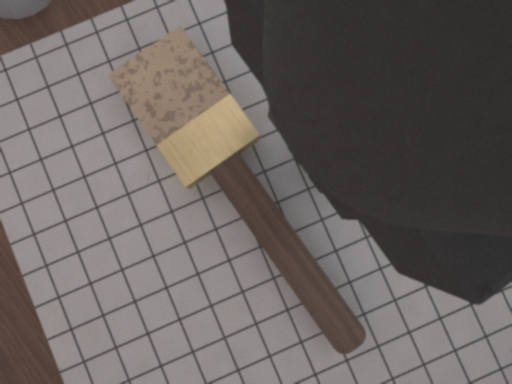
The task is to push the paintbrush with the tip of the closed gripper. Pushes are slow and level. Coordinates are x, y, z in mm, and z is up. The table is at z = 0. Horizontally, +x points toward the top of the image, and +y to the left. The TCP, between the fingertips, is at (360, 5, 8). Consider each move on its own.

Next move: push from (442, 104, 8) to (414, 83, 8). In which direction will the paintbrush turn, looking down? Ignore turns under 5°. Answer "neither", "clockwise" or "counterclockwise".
neither

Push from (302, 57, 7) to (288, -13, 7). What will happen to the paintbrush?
It slides, and turns counterclockwise by about 15° (seen from above).

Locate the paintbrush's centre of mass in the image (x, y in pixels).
(226, 166)

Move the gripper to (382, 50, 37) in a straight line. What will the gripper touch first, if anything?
Nothing

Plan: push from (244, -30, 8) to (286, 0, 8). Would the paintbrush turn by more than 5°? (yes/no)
no

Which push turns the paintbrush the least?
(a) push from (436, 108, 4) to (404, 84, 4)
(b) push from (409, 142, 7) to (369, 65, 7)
(a)

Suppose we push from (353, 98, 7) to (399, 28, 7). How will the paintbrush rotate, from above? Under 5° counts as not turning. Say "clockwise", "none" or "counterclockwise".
clockwise

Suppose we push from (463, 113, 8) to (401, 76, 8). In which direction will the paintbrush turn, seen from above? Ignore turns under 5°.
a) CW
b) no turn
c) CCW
b

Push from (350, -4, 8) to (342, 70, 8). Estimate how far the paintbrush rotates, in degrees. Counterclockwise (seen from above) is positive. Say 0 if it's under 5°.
-21

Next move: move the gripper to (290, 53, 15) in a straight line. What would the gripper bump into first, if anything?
The paintbrush

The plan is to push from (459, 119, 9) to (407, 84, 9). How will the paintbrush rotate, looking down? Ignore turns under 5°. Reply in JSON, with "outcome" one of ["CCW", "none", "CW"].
{"outcome": "none"}

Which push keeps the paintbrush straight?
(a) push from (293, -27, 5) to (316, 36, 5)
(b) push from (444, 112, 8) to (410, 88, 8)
(b)
